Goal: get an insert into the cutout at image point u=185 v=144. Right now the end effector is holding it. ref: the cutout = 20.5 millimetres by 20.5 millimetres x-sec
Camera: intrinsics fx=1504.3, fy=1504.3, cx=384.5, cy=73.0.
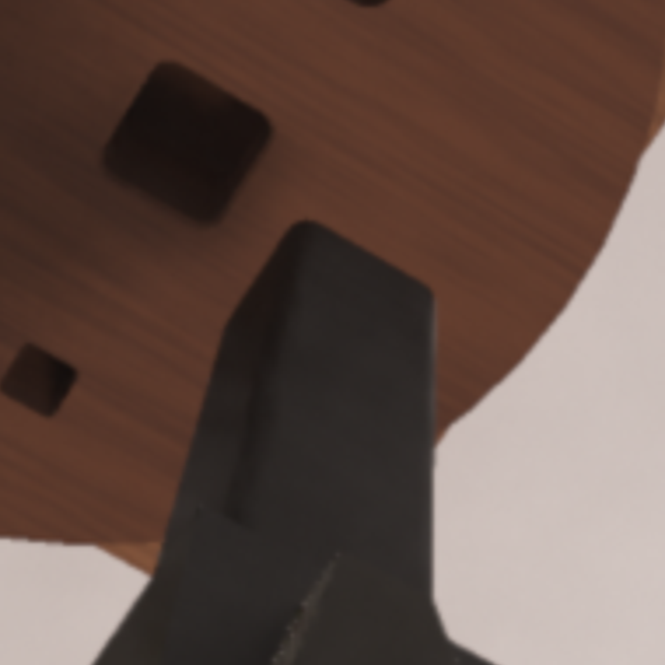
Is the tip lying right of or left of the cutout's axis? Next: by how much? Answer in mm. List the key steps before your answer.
Tip at (328, 317), cutout at (185, 144)
Gap along the axis ≈ 54.4 mm
Pushed straight in, it lands at (346, 168)
Its miss has a component of 161.5 px right
Scale that way ≈ 6.64 px/mm
Offset = 161.5 / 6.64 = 24.3 mm
Answer: Right, 24.3 mm
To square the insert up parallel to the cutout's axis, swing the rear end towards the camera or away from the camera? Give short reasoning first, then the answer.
Tip at (328, 317)
50 mm back along its center line: (287, 592)
If it were straight, that would be at (298, 564)
The difference has a component of 30.7 px away from the camera
At about 10.5 px/mm, that's 30.7 / 10.5 = 2.9 mm
Its rear end leans asin(2.9 / 50) = 3° that way, so its tip points towards the camera
Answer: Towards
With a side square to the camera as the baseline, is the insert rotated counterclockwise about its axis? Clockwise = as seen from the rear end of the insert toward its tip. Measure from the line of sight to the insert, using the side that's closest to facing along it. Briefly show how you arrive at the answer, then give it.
Across its tip, its midline runs from (256, 276) to (399, 358)
Square to the camera, that would run from (245, 305) to (411, 329)
So it's rolled about 24° clockwise
Answer: No
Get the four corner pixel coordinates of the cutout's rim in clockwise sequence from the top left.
(160, 53), (278, 124), (209, 232), (93, 164)
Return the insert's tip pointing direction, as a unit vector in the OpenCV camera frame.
[0.03, -0.31, 0.95]
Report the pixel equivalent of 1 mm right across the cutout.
6.7
